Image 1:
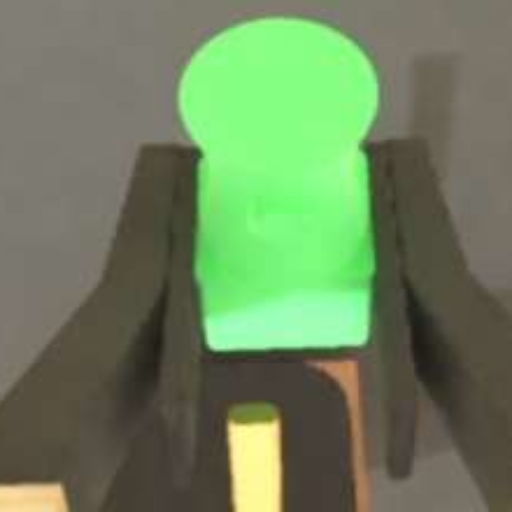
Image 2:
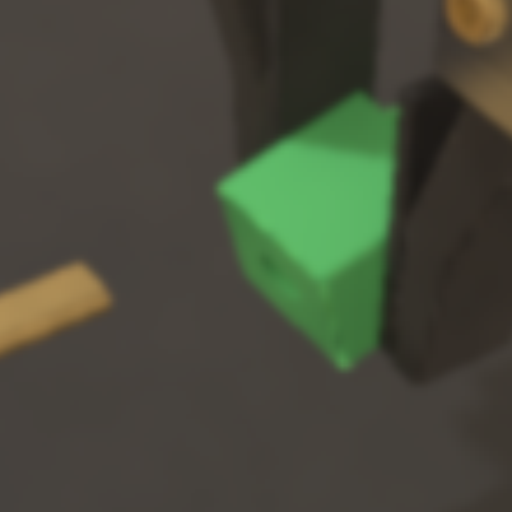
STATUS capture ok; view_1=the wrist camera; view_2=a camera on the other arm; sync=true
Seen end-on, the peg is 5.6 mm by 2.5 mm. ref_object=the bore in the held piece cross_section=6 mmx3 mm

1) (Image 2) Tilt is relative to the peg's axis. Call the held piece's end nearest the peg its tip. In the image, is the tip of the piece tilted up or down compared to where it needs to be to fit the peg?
down

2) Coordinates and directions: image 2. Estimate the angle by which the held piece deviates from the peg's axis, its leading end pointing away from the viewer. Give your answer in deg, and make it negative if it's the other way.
10
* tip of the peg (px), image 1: (253, 414)
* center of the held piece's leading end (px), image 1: (287, 285)
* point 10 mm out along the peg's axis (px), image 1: (250, 359)
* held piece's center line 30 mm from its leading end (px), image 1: (280, 134)
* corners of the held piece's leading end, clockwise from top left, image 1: (211, 230), (359, 225), (368, 345), (208, 350)
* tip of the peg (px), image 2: (94, 287)
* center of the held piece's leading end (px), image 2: (280, 277)
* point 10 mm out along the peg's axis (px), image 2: (192, 245)
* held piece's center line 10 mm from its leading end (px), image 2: (368, 217)
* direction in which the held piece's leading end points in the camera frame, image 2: [-0.80, 0.55, -0.23]
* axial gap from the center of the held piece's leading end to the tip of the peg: 16.7 mm
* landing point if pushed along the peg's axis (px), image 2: (119, 348)
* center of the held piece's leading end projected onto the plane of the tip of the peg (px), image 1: (288, 380)

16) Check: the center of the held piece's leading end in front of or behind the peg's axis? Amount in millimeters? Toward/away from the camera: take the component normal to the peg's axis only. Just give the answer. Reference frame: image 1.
behind, 3.9 mm

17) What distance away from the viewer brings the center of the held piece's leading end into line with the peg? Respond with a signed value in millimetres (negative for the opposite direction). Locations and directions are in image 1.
-3.9
